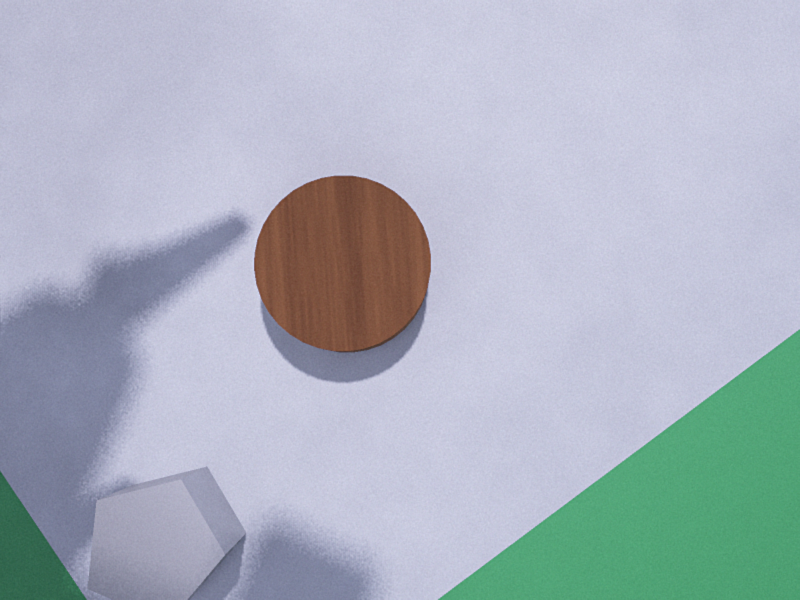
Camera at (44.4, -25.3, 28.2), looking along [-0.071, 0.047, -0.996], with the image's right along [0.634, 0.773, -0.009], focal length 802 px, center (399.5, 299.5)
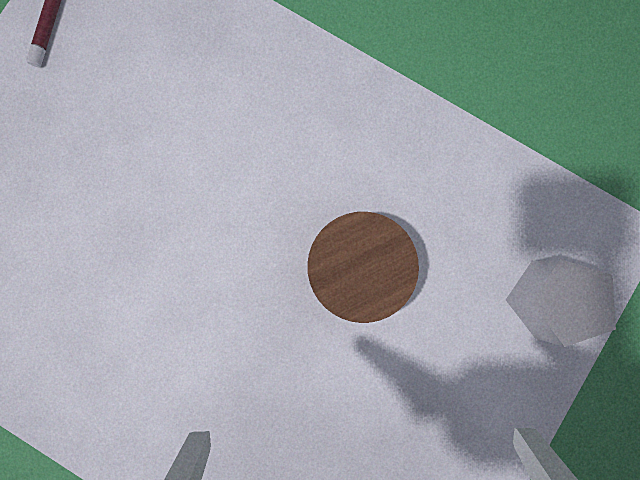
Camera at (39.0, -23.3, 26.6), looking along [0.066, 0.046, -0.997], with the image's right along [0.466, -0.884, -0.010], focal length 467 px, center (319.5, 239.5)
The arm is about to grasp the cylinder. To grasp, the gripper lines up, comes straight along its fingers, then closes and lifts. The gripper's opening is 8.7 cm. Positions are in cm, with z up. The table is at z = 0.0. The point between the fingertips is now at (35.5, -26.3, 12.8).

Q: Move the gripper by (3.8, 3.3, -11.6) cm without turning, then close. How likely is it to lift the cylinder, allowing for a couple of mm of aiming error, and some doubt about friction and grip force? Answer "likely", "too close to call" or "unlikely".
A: unlikely

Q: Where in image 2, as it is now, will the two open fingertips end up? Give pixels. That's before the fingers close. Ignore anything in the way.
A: (242, 272) and (403, 270)
